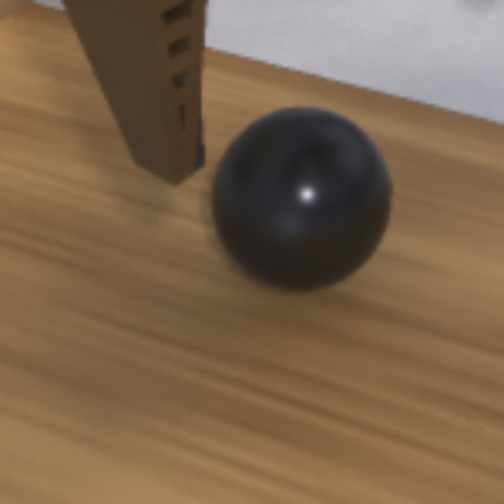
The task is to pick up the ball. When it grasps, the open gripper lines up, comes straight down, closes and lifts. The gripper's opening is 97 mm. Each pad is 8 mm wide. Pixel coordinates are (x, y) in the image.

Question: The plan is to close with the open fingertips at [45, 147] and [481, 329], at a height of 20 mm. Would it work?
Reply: No.
